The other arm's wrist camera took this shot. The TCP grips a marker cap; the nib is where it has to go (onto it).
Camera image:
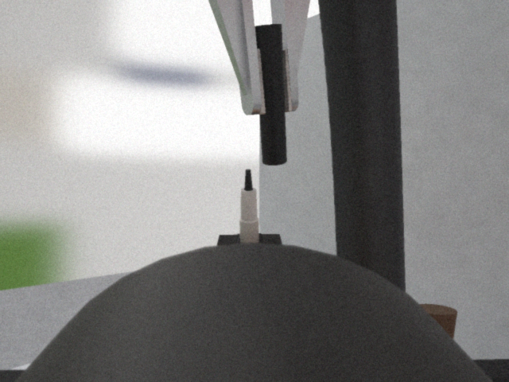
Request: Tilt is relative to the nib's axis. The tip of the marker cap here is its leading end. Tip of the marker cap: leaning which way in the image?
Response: Right
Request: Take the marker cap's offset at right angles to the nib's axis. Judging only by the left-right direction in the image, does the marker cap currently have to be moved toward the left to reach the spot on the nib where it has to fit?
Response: Yes
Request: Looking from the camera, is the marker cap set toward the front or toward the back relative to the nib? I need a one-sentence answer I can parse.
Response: It is set toward the back.
